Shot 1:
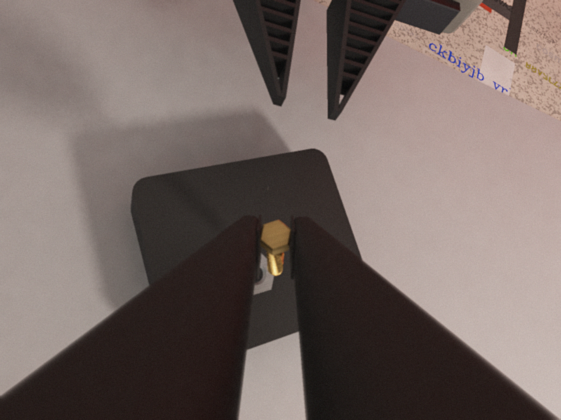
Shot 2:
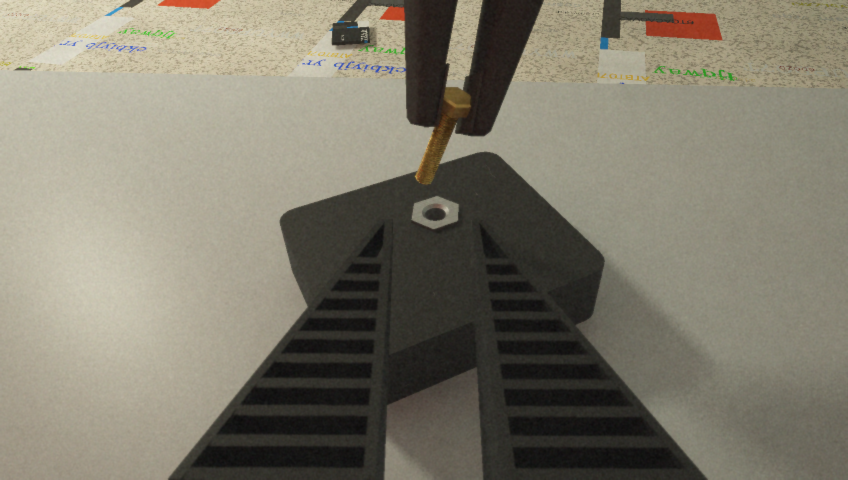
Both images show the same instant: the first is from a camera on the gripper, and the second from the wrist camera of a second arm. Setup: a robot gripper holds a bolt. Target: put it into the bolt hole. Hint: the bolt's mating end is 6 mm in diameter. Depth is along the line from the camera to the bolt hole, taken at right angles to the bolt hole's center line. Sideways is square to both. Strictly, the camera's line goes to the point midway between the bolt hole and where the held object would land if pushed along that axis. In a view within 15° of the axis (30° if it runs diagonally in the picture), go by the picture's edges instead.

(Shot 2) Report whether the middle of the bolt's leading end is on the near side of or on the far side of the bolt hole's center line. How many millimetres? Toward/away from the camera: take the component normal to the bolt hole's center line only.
Near side, 0.2 mm
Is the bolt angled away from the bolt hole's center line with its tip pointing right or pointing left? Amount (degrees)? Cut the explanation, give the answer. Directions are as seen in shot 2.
Left, 19°
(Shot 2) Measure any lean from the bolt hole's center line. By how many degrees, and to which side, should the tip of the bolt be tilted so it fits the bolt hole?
19° to the right
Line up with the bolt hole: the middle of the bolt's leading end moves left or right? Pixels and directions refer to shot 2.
Right
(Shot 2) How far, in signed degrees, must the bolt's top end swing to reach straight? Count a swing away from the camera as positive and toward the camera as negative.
+6°
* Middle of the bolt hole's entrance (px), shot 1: (255, 273)
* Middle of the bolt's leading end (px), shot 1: (275, 268)
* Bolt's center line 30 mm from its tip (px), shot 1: (275, 239)
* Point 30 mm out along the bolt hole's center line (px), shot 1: (279, 259)
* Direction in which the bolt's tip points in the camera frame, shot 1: [-0.02, 0.43, 0.90]
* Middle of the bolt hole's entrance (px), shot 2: (435, 212)
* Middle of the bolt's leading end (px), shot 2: (423, 178)
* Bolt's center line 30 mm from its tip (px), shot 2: (452, 106)
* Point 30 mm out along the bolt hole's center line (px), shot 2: (433, 138)
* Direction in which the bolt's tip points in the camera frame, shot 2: [-0.29, 0.65, 0.70]
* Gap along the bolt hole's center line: 14.6 mm
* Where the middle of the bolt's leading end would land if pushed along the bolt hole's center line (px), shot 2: (425, 212)
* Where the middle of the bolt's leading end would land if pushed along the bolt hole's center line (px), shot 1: (263, 274)
